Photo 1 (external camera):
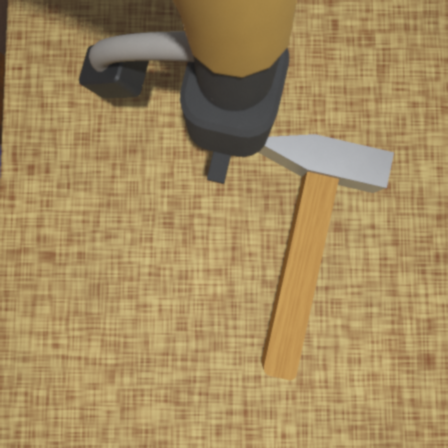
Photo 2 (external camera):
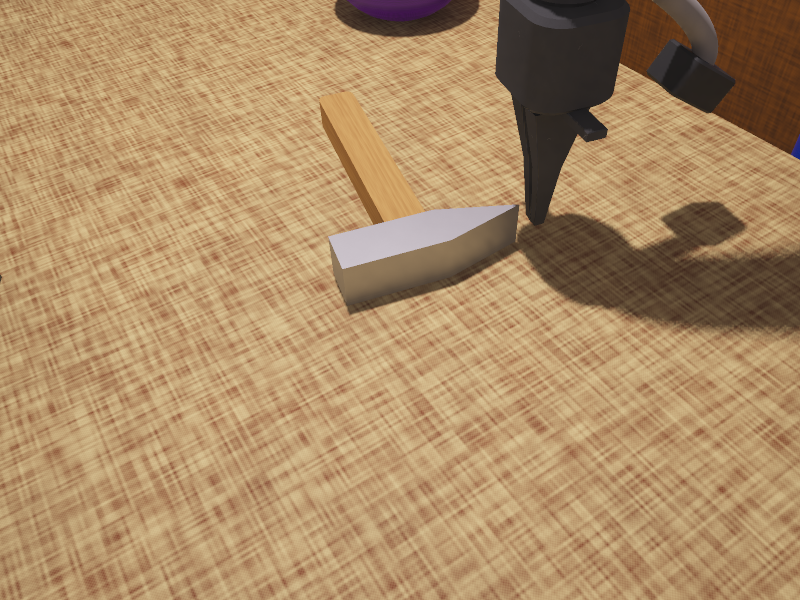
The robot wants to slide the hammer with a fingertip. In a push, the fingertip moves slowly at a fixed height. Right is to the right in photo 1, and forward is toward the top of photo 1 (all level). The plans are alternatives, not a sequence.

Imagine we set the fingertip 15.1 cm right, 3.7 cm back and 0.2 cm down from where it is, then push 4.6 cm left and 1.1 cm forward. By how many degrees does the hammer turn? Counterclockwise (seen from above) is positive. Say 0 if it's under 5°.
0

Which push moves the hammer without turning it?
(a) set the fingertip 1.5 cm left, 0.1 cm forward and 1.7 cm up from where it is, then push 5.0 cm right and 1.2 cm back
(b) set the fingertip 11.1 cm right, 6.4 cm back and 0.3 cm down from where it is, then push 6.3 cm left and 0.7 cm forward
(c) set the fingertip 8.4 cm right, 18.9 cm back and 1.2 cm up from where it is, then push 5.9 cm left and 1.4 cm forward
(a)

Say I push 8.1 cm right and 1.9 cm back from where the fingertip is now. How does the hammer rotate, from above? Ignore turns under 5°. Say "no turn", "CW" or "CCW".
CW

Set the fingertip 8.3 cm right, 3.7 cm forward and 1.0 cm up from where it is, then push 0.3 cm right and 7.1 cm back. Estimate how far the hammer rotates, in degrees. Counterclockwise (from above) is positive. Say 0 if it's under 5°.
0

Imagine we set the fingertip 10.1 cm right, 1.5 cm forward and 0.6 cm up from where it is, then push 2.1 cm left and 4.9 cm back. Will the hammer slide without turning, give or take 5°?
Yes.

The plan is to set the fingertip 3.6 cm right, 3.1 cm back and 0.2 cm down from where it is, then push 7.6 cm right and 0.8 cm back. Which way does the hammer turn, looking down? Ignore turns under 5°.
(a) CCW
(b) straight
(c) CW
a

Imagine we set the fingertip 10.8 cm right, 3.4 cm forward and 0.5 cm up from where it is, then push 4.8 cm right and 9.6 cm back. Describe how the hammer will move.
It slides, and turns clockwise by about 25° (seen from above).

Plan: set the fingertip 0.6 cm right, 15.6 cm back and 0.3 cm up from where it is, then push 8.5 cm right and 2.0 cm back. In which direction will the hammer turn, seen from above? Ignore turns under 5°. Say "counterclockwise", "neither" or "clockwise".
counterclockwise

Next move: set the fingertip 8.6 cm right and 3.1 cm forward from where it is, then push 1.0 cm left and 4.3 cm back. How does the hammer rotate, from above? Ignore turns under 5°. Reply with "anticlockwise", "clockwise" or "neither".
anticlockwise

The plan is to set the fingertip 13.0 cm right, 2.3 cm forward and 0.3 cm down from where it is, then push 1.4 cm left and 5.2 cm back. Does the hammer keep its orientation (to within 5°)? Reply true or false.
false

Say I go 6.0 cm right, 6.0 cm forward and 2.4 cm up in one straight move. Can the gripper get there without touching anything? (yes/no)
yes

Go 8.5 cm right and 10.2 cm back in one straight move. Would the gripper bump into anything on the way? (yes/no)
yes

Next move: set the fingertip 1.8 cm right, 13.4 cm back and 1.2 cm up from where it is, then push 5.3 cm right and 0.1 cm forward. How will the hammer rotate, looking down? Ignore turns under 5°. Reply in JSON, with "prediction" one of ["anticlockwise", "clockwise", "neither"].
{"prediction": "anticlockwise"}

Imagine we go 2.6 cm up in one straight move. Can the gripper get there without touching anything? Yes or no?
Yes
